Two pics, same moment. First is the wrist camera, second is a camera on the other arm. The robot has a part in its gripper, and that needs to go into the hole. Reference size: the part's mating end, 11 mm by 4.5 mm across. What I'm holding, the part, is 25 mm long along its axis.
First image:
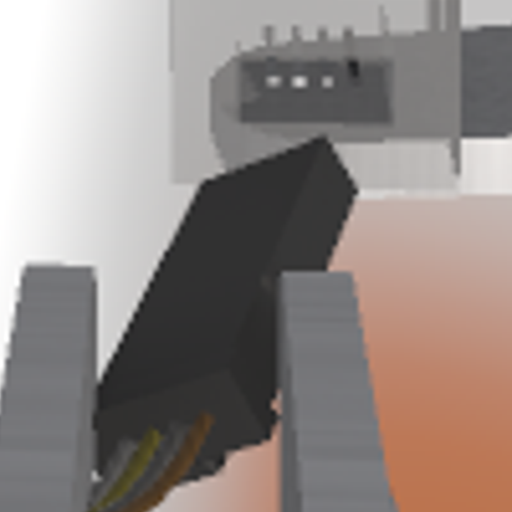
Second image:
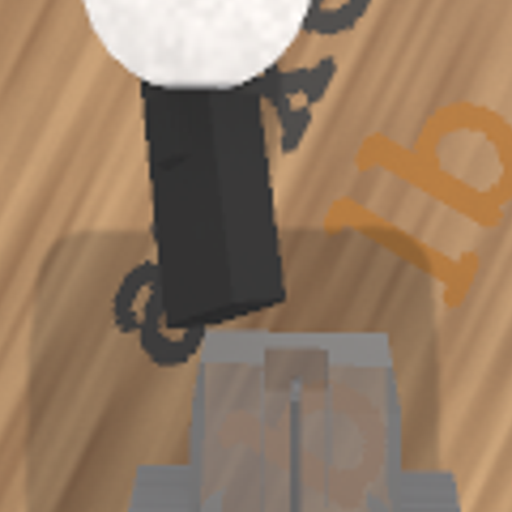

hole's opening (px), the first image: (315, 91)
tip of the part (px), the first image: (280, 183)
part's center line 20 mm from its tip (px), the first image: (191, 376)
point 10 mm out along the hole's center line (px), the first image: (323, 158)
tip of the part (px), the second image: (224, 316)
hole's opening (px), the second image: (296, 368)
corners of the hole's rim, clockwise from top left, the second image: (264, 347), (327, 348), (329, 391), (262, 390)
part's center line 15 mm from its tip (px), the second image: (201, 113)
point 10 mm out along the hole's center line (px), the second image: (297, 226)
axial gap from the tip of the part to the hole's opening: 2.9 mm
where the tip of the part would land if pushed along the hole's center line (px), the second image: (224, 357)
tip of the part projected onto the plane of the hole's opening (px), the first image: (278, 163)
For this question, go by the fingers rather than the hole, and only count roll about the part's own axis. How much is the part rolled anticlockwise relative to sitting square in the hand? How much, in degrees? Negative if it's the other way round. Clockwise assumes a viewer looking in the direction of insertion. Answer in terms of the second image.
33
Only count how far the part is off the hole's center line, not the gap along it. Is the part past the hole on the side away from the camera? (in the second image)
Yes
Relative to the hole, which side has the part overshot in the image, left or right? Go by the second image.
Left
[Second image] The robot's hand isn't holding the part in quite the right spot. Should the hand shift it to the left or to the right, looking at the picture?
It should shift it to the right.
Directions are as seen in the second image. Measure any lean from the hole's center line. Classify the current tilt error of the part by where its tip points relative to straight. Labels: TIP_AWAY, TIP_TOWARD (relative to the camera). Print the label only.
TIP_TOWARD
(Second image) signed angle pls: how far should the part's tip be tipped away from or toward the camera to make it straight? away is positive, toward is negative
+19°
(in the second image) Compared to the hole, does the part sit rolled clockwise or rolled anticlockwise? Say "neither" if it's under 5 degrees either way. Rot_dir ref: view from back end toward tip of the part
anticlockwise
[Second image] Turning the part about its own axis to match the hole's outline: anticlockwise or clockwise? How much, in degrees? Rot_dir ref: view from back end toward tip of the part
clockwise, 32 degrees
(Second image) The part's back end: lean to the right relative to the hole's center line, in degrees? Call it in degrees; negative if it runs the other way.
-8
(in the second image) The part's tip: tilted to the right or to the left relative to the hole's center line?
right
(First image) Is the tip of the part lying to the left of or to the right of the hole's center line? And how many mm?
left, 3.1 mm
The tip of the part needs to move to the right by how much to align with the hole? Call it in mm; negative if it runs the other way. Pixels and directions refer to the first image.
3.1
